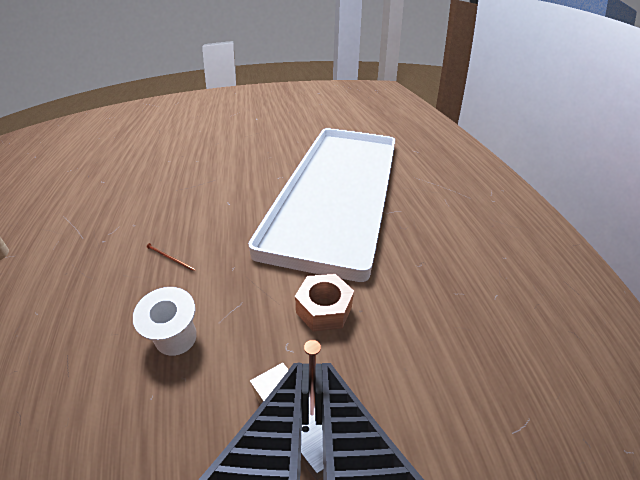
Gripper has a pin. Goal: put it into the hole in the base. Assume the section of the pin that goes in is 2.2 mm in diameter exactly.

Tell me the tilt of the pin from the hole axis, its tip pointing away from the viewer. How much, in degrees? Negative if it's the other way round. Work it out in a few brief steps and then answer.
If it were straight, the pin would be seen about 21° from end-on
It's seen about 21° from end-on
Its tail end leans 21 - 21 = 0°
So: 0
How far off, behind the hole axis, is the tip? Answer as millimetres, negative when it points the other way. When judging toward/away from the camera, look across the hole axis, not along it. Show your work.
Tip at x=312, y=415, hole at x=305, y=429
Gap along the axis ≈ 15.5 mm
Pushed straight in, it lands at x=311, y=427
Its miss has a component of 1.8 px away from the viewer
Scale that way ≈ 1.96 px/mm
Offset = 1.8 / 1.96 = 0.9 mm
So: 0.9
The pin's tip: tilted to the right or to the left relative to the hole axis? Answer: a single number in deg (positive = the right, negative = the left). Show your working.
Tip at x=312, y=415
50 mm back along its center line: x=312, y=358
If it were straight, that would be at x=312, y=358
The difference has a component of 0.1 px to the right
At about 3.28 px/mm, that's 0.1 / 3.28 = 0.0 mm
Its tail end leans asin(0.0 / 50) = 0° that way
So: 0
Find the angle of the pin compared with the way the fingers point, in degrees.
64°
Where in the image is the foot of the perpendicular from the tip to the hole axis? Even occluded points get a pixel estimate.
x=305, y=417
